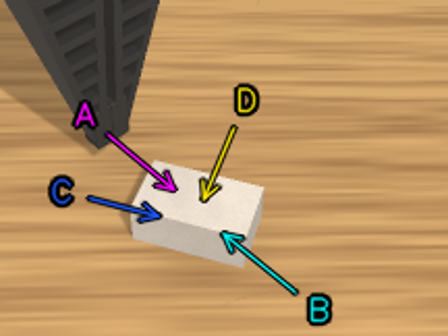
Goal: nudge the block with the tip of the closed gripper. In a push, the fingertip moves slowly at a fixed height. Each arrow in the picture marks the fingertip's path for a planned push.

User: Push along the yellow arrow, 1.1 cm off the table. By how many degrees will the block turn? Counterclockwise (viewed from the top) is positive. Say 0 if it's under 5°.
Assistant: 0
